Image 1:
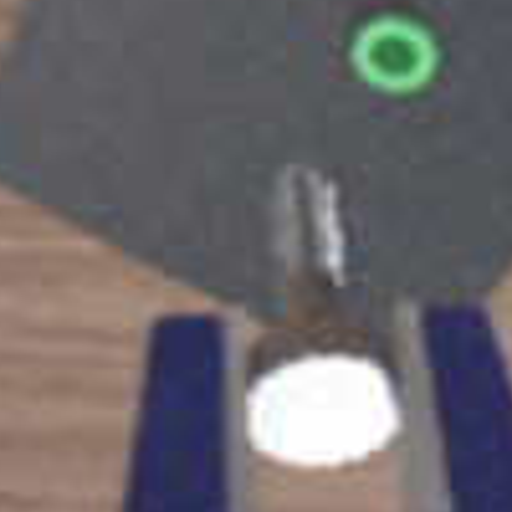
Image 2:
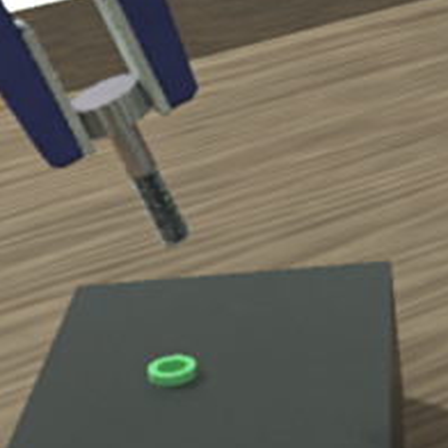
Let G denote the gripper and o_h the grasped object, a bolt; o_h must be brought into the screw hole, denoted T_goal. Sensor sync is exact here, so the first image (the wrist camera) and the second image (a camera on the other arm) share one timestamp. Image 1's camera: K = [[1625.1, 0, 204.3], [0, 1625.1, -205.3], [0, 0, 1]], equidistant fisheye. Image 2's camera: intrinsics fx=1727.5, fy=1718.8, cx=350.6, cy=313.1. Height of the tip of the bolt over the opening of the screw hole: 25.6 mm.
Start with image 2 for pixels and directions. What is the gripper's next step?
Tilt the bolt's back end 17° to the right and 2° further from the camera, pivoting on its leading end. Shift the bolt 0.48 cm to the left and 0.20 cm nearer to the camera. Then push it straight in.
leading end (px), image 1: (300, 185)
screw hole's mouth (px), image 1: (394, 56)
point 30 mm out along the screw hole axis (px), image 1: (339, 212)
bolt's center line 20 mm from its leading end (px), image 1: (313, 317)
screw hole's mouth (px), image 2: (171, 366)
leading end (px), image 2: (177, 239)
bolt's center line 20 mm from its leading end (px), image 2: (132, 150)
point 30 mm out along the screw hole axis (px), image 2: (150, 225)
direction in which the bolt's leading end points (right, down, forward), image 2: [0.38, 0.81, 0.45]
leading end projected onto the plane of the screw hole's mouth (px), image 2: (195, 358)
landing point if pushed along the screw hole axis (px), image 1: (351, 56)
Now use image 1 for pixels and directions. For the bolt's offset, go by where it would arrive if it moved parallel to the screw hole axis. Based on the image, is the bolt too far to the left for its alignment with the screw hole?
Yes
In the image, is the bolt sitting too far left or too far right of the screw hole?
Left
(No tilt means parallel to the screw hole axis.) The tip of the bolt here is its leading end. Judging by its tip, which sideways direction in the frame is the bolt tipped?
Left
